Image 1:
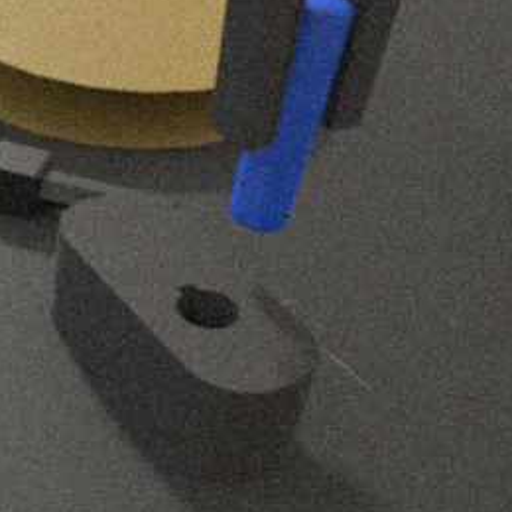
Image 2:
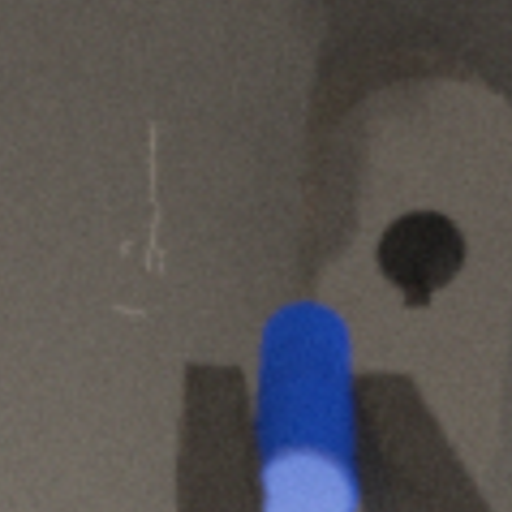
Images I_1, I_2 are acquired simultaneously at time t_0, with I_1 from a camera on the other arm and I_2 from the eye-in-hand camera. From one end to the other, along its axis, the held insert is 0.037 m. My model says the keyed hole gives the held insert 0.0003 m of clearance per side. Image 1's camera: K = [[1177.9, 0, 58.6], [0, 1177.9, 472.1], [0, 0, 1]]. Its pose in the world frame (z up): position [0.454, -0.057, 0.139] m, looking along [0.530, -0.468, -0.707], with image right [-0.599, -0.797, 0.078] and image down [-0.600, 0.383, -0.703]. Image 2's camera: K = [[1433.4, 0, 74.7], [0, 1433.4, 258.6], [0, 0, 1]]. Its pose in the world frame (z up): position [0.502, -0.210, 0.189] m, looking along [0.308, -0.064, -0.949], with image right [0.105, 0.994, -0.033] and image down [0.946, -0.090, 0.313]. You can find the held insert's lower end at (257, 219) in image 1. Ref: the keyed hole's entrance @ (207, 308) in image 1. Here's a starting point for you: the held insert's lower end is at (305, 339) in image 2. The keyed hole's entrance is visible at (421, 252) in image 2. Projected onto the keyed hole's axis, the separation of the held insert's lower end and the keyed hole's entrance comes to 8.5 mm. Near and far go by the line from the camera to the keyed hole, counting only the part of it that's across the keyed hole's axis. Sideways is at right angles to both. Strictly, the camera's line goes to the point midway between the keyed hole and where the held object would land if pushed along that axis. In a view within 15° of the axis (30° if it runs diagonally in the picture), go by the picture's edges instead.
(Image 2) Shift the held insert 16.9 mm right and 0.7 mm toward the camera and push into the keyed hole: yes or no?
No. Swing the held insert's back end 7.5 deg right, pivoting on its tip. Then make that move, and slide it straight in.
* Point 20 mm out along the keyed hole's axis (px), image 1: (229, 205)
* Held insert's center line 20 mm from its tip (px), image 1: (289, 107)
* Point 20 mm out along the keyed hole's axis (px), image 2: (457, 309)
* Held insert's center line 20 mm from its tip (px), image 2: (304, 415)
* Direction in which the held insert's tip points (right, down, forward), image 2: [0.16, -0.35, 0.92]
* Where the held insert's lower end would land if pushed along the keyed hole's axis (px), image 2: (297, 314)
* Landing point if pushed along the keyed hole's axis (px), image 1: (247, 261)

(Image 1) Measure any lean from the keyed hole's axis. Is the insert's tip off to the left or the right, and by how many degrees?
The left, 3.2°

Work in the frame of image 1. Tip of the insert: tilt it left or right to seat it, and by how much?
Right by 3.2°
